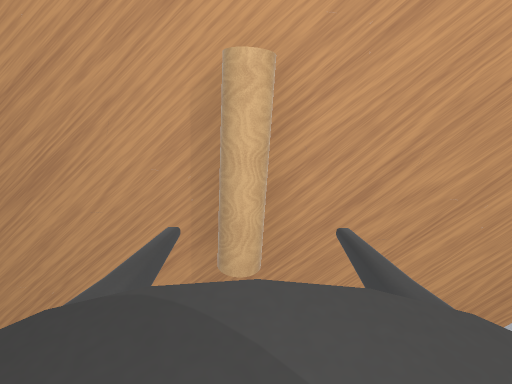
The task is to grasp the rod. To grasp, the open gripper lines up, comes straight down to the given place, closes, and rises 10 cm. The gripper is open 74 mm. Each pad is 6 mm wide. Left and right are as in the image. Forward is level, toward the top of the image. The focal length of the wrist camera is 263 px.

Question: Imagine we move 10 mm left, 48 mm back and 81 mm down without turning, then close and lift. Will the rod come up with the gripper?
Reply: Yes

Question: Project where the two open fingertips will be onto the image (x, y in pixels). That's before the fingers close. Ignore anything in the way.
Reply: (201, 244) and (291, 245)
